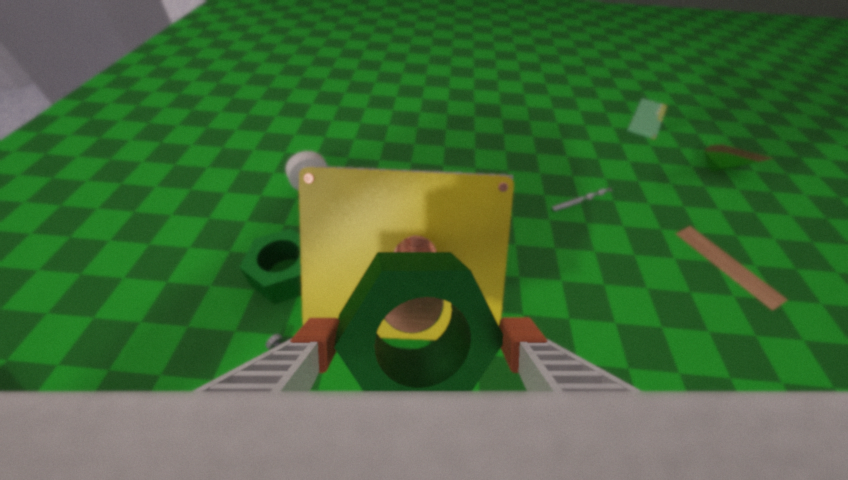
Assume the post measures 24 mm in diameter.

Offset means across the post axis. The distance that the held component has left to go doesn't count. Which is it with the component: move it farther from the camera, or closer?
Move it farther from the camera, 3.8 mm.
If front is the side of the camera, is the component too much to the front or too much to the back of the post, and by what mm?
Too much to the front, 3.8 mm.
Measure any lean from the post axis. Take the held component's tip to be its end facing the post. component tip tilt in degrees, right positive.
-10
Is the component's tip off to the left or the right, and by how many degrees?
The left, 10°
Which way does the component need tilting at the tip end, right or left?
Right
